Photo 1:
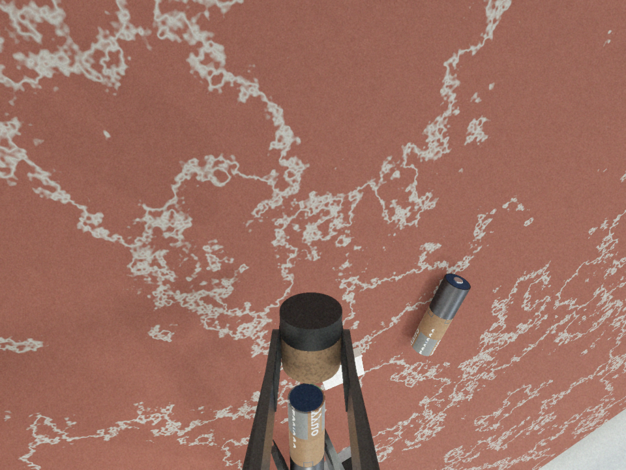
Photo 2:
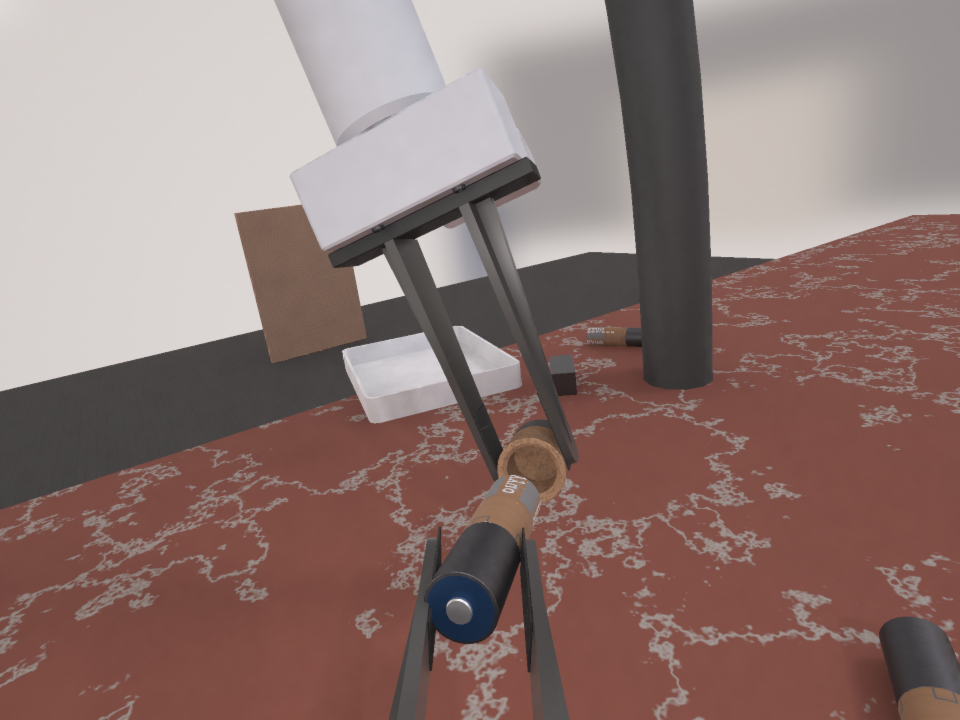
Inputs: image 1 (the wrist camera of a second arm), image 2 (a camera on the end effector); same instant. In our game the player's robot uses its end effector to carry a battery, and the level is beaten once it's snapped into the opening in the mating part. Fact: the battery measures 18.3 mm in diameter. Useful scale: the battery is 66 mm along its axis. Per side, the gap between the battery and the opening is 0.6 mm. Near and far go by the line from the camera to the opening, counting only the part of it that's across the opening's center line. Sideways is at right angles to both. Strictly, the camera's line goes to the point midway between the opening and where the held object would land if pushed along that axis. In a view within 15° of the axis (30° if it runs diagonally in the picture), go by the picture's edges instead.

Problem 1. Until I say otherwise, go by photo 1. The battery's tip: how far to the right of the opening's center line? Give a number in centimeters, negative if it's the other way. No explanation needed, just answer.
-0.25

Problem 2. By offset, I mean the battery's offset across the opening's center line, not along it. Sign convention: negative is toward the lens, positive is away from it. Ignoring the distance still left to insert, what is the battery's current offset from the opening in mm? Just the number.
1.2

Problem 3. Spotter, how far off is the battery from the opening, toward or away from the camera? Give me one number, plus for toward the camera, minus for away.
-1.2 mm

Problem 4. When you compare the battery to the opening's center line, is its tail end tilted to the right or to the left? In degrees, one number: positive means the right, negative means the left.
0

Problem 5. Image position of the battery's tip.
x=306, y=397

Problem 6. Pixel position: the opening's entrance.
x=311, y=361

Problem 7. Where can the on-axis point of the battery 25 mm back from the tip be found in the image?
x=306, y=433

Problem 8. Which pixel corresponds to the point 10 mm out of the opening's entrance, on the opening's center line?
x=311, y=378

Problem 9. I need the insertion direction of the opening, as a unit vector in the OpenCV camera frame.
[0.00, -0.92, -0.39]

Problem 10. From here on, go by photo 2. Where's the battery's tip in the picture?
x=514, y=499

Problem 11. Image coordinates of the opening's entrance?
x=530, y=471

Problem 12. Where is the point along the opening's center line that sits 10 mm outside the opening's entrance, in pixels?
x=526, y=481

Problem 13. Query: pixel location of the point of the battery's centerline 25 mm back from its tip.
x=498, y=532

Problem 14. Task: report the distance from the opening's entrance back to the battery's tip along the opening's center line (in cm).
2.31

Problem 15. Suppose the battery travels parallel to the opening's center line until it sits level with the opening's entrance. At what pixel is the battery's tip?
x=526, y=476

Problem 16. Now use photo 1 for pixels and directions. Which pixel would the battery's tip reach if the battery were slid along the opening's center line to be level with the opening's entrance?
x=305, y=359
